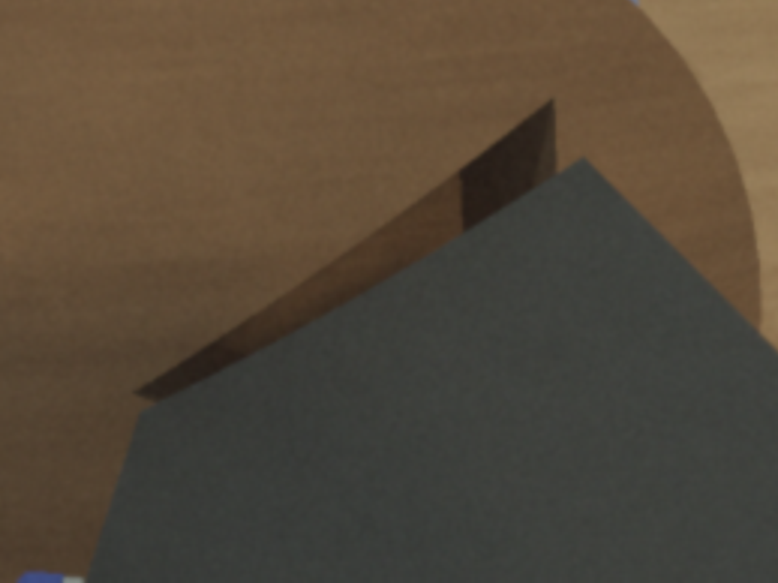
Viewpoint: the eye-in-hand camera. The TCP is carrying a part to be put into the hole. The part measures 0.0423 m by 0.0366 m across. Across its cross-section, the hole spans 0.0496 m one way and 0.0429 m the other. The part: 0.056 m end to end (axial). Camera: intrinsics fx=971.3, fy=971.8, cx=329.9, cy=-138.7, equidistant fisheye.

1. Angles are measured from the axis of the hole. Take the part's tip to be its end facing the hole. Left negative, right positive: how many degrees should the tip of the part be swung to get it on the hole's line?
-13°

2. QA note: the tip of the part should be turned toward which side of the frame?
Left
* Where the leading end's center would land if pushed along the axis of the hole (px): [387, 347]
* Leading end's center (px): [432, 398]
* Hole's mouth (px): [428, 356]
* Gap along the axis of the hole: 13.1 mm

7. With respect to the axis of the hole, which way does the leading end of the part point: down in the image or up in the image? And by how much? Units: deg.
6° up

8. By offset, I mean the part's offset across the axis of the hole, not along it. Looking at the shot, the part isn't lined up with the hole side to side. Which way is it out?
Left

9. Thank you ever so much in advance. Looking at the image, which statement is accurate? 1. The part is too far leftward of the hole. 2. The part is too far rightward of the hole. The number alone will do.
1

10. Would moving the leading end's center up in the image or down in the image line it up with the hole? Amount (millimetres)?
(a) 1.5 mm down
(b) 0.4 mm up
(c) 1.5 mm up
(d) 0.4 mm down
a

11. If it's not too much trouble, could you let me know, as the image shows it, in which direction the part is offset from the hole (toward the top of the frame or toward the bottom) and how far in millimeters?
Toward the top of the frame, 1.5 mm
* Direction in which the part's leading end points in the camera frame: [-0.02, 0.02, 1.00]
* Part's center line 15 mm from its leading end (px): [456, 499]
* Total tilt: 14°
